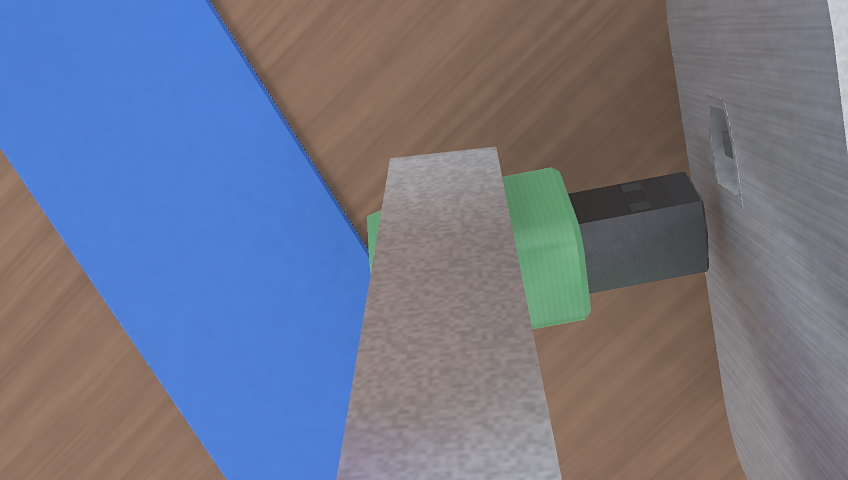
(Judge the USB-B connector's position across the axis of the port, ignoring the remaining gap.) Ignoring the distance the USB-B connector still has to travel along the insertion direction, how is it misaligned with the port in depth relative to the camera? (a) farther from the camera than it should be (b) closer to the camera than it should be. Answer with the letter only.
a
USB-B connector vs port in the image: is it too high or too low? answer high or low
low
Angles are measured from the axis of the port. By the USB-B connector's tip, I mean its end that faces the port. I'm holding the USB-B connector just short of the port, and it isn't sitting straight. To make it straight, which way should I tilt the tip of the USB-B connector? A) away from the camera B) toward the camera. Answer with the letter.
B
